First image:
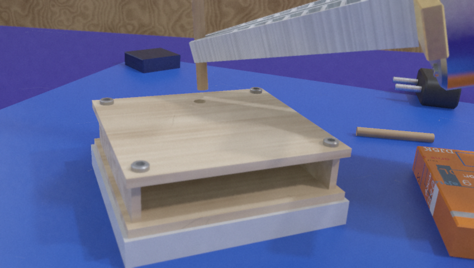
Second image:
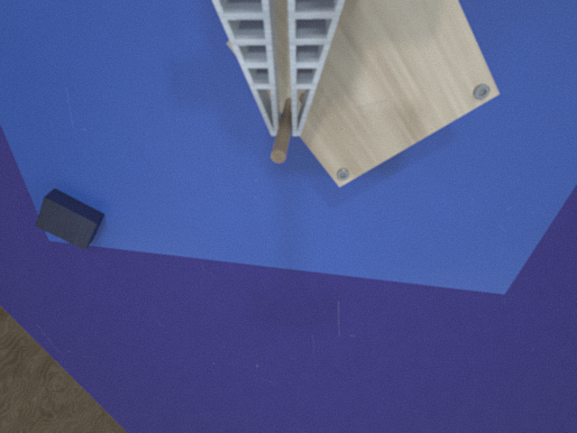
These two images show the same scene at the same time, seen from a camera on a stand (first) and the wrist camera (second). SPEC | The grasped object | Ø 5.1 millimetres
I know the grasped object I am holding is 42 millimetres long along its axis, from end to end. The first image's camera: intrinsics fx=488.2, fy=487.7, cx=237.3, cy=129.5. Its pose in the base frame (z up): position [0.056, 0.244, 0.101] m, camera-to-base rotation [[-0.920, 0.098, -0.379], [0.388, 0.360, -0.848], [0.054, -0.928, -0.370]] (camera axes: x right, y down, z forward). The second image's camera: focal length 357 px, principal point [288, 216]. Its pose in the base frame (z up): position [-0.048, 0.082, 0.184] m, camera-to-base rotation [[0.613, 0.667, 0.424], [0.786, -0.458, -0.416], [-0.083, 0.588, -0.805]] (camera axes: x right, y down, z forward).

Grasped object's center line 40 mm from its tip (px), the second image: [278, 153]
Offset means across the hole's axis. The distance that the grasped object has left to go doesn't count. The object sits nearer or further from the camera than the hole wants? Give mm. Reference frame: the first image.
Further, 6.0 mm.
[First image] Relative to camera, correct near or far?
Near
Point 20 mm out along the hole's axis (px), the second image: [303, 115]
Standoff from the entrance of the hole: 3.9 mm
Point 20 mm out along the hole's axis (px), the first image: [200, 57]
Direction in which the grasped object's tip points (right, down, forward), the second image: [0.11, -0.66, 0.74]
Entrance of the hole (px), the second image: [305, 98]
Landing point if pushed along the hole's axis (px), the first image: [202, 97]
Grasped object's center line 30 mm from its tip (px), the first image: [198, 22]
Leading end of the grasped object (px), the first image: [202, 89]
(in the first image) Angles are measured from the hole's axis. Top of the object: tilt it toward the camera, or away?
Toward
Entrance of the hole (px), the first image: [199, 101]
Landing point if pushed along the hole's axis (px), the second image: [291, 100]
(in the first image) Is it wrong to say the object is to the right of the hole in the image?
No
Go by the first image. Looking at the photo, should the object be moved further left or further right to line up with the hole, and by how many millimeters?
Further left, 1.2 mm
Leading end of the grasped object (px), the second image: [291, 103]
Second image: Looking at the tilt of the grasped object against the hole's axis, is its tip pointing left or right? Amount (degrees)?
0°
